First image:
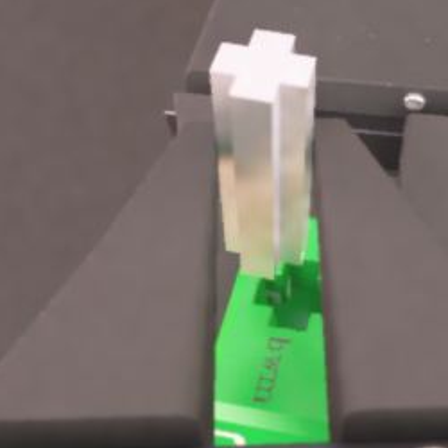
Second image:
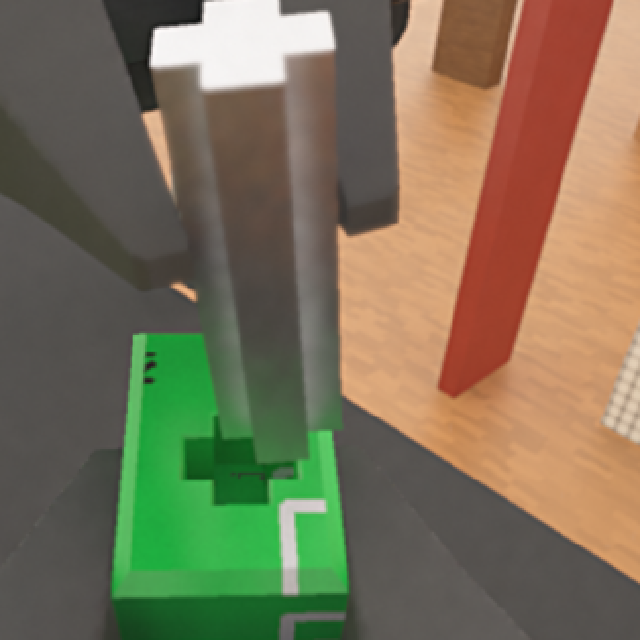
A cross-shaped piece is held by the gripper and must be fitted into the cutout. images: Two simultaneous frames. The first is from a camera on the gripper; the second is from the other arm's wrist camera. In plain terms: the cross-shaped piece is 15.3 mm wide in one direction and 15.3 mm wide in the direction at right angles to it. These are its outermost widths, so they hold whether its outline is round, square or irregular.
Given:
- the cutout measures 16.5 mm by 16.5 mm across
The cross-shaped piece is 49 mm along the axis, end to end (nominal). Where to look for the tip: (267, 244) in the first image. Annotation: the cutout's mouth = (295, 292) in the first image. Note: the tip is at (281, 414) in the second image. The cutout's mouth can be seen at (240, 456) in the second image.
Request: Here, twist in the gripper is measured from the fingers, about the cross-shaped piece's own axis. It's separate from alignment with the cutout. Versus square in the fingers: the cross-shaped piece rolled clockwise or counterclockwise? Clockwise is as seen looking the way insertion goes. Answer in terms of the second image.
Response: clockwise
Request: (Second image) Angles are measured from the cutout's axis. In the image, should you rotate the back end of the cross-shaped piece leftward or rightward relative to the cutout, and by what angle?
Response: Rightward, 6°
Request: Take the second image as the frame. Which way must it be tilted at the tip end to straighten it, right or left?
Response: left
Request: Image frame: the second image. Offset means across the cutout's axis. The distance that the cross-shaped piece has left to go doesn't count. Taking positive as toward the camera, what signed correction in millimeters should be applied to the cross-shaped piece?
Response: -2.5 mm
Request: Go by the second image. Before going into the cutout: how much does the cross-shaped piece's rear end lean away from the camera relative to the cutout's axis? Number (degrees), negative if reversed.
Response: -1
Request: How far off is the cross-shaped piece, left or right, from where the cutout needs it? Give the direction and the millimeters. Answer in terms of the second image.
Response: 5.4 mm right
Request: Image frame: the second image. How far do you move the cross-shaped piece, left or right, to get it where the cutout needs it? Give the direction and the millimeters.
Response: 5.4 mm left
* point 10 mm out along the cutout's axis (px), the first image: (290, 264)
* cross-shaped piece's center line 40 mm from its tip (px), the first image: (264, 105)
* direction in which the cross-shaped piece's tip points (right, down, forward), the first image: [0.00, 0.69, 0.72]
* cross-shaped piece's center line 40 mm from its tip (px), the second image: (252, 136)
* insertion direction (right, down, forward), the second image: [-0.02, 0.64, 0.77]
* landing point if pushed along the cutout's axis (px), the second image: (278, 471)
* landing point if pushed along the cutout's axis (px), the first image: (274, 277)
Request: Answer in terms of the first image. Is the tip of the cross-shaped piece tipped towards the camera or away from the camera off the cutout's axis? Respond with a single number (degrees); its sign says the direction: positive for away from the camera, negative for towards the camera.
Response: 2
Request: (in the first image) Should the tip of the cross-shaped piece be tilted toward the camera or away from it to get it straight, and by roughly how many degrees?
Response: Toward the camera, 2°
